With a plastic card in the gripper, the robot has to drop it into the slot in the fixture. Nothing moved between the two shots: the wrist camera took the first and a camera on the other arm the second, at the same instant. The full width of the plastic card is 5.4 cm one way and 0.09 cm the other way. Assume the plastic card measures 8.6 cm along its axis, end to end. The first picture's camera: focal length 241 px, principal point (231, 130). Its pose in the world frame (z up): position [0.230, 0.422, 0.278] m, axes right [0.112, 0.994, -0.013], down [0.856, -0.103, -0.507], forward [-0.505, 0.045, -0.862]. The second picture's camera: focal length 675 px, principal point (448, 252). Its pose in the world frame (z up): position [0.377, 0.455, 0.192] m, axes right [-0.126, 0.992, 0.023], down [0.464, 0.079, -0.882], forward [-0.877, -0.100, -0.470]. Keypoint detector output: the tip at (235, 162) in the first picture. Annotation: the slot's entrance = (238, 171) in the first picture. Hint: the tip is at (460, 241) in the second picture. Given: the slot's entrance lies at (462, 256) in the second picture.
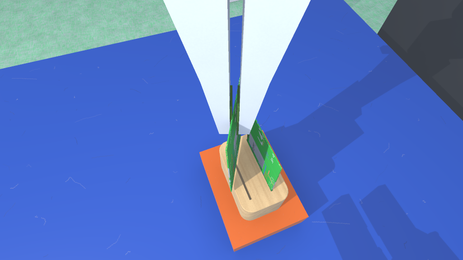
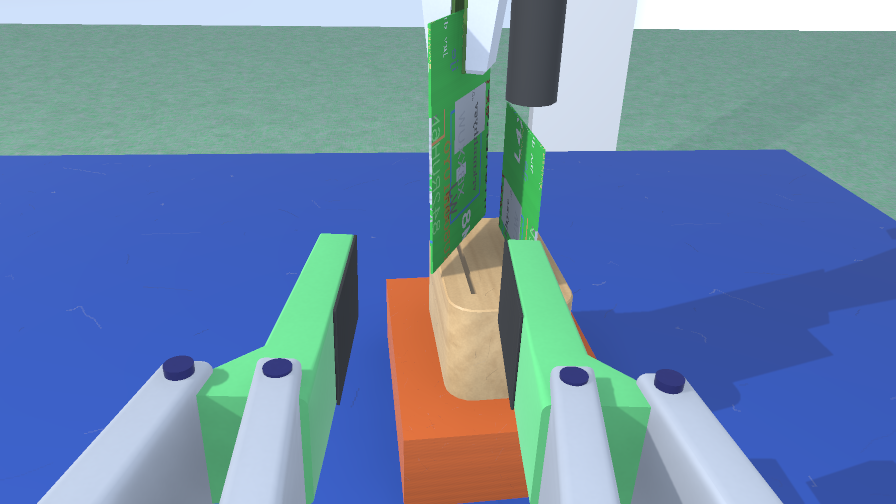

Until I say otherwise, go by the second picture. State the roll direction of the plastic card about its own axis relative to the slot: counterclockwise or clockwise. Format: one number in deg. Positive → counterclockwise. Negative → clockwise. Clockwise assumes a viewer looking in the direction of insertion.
-31
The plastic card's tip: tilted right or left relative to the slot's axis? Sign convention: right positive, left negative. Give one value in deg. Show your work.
Tip at (460, 241)
50 mm back along its center line: (461, 116)
If it were straight, that would be at (464, 116)
The difference has a component of 2.8 px left
At about 2.83 px/mm, that's 2.8 / 2.83 = 1.0 mm
Its rear end leans asin(1.0 / 50) = 1° that way, so its tip points right
=> 1
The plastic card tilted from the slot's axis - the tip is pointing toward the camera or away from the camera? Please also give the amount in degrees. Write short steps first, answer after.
If it were straight, the plastic card would be seen about 63° from end-on
It's seen about 62° from end-on
Its rear end leans 63 - 62 = 1° toward the camera, so its tip points away from the camera
=> Away, 1 deg
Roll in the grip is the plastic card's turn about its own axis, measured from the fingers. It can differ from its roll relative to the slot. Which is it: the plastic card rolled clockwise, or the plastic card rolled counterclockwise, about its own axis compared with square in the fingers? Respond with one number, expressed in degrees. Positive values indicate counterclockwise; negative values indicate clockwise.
-8
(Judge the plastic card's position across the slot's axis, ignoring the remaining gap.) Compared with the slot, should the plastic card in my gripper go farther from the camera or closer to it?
It should go closer to the camera.
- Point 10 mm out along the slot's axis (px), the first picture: (238, 167)
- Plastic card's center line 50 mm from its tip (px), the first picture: (235, 137)
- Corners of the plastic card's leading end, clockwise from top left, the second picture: (482, 215), (484, 215), (434, 272), (432, 272)
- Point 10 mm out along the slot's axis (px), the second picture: (462, 232)
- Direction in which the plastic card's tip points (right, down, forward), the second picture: [0.00, 0.88, 0.48]
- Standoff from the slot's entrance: 2.1 mm
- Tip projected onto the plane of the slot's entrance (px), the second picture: (460, 246)
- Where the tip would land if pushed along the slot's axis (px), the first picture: (235, 163)
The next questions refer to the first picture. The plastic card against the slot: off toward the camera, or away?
away
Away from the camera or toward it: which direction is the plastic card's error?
Away from the camera.
